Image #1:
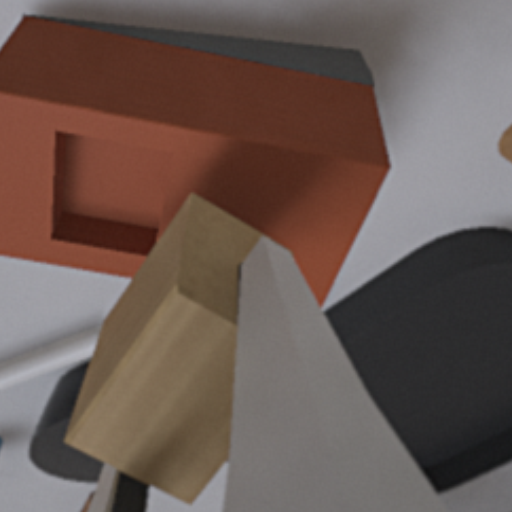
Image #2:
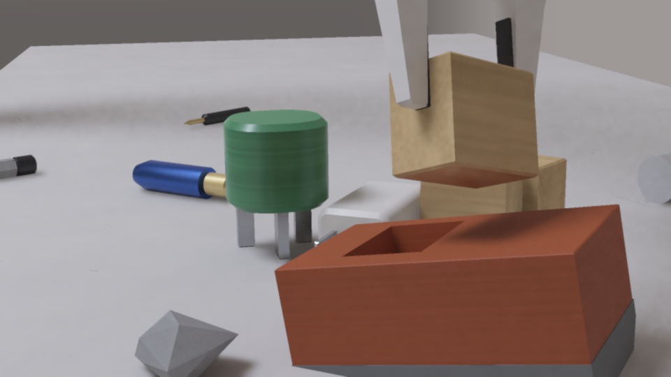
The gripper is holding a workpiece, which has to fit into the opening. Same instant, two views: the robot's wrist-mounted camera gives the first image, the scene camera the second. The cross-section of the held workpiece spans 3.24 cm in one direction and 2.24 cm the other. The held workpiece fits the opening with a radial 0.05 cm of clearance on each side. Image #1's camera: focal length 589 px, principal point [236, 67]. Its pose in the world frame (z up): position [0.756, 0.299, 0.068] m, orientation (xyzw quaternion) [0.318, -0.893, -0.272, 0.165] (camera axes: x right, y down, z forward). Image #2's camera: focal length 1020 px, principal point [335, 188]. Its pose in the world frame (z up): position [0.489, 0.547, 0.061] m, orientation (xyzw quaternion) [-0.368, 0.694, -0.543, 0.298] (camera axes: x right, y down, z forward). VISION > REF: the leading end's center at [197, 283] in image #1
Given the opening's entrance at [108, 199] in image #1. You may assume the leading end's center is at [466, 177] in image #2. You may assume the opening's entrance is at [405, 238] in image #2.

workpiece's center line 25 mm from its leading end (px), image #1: [186, 382]
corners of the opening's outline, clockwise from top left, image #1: [55, 130], [173, 152], [153, 257], [51, 239]
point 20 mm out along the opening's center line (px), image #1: [82, 280]
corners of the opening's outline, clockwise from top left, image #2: [341, 256], [391, 226], [465, 220], [421, 251]
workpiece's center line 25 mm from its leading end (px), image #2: [462, 86]
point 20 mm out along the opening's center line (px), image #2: [393, 167]
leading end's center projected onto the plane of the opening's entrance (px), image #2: [475, 234]
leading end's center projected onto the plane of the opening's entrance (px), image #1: [205, 221]

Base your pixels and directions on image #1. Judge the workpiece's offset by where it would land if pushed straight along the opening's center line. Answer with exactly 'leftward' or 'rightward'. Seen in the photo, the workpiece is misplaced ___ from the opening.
rightward

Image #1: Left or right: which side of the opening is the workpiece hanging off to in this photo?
right

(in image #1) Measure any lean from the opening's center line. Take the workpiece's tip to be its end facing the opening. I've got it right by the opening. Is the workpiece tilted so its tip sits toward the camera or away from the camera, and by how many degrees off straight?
Tip away from the camera, 20°

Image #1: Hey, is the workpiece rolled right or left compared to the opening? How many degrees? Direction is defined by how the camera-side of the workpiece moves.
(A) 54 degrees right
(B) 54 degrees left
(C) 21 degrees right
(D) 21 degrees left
C

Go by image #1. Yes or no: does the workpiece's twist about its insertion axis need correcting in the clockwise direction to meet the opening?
No

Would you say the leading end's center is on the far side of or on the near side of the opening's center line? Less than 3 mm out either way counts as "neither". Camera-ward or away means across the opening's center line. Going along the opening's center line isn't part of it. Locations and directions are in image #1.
neither

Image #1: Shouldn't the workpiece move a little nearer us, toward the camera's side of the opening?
Yes
